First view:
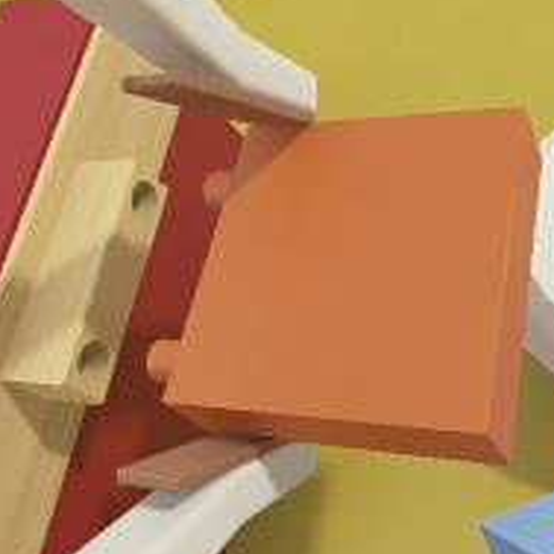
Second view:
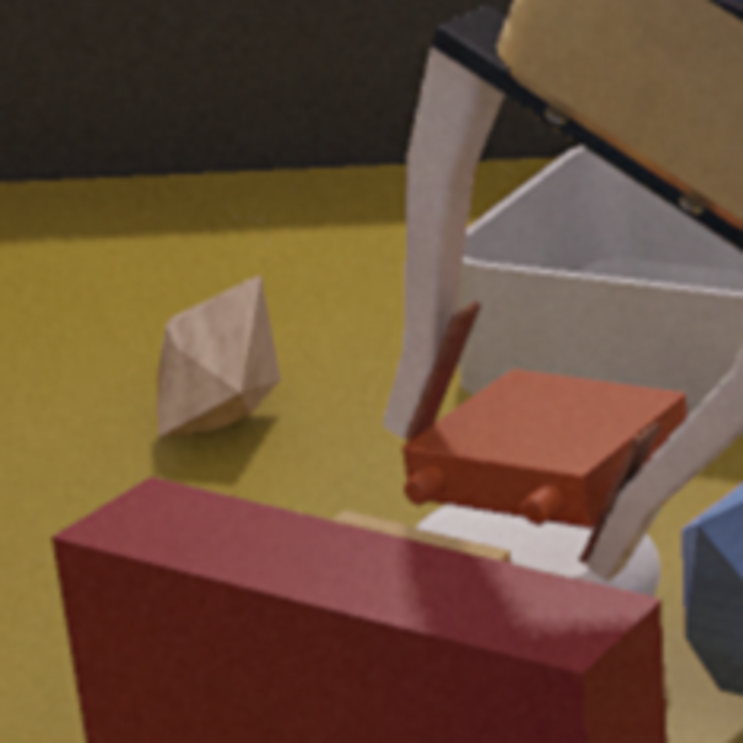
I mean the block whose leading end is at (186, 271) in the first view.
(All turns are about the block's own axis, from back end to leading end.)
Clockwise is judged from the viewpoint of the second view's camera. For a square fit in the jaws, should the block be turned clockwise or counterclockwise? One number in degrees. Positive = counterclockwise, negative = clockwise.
-28.8
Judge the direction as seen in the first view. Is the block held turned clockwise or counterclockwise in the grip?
clockwise
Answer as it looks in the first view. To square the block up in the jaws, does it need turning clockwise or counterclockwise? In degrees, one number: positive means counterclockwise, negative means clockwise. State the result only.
28.8
